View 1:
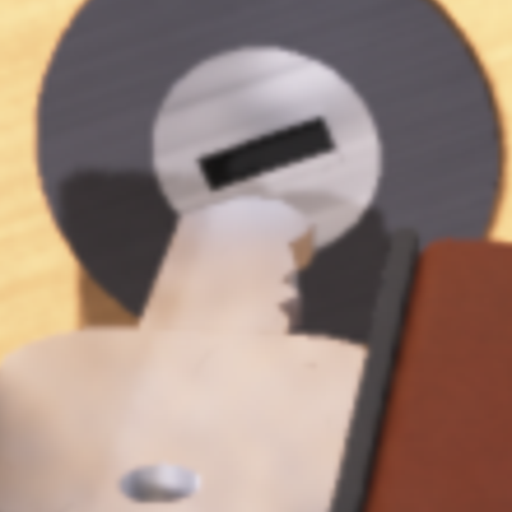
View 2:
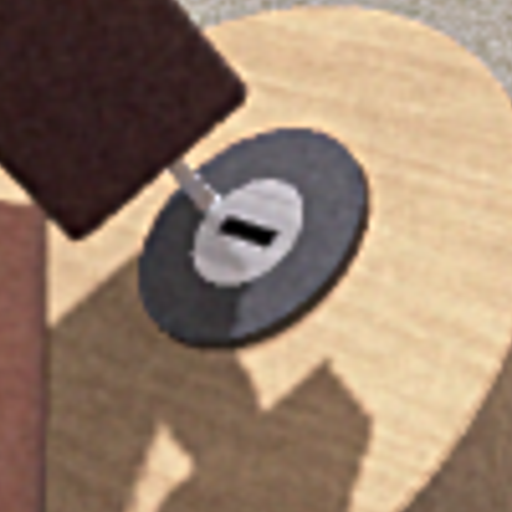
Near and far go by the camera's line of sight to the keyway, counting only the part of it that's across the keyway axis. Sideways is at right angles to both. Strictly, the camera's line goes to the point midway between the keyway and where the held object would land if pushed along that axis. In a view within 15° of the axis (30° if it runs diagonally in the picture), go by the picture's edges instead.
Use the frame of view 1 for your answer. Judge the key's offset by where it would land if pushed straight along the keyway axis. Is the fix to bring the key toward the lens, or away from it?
Toward the lens, 0.8 mm.
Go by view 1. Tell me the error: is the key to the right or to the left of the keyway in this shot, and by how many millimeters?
To the right, 0.7 millimeters
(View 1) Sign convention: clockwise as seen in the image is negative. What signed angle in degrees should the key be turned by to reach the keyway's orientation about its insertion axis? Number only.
23
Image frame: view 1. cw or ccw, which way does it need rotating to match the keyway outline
ccw
